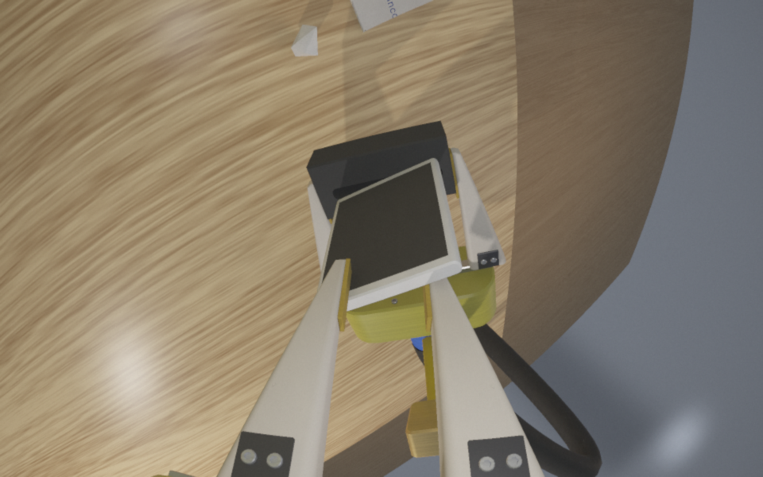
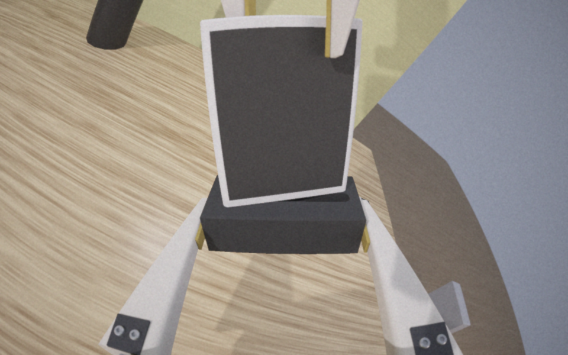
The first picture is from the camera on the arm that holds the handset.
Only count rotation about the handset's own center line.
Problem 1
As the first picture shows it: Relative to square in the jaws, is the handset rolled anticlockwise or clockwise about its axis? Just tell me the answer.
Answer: anticlockwise
